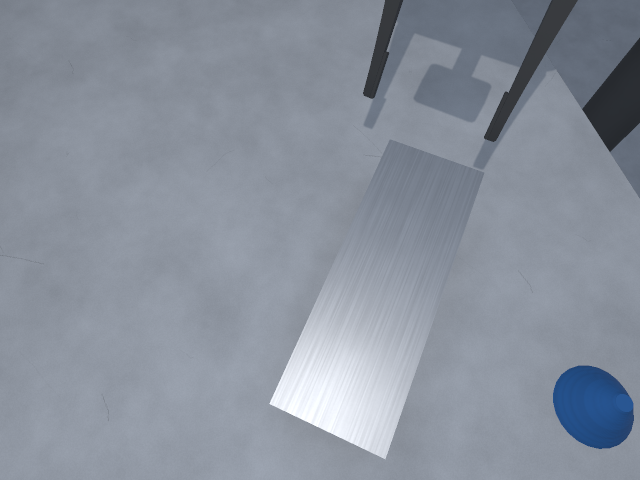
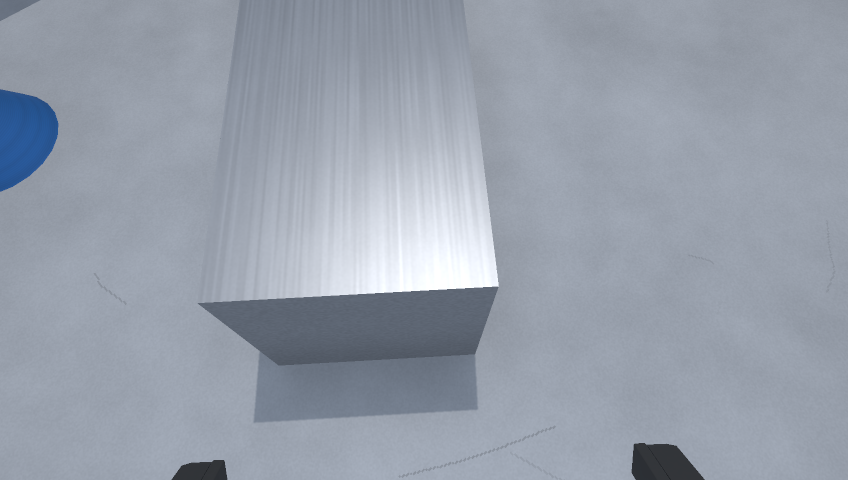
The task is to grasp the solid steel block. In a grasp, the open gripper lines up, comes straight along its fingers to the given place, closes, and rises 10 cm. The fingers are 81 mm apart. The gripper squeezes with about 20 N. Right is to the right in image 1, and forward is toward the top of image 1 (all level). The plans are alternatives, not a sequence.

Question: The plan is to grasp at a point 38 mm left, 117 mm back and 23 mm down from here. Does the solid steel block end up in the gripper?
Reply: No.

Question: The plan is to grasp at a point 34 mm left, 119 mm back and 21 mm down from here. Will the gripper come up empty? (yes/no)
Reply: yes

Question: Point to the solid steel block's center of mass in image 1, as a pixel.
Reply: (381, 292)

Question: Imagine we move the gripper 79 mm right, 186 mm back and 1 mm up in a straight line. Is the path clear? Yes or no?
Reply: No
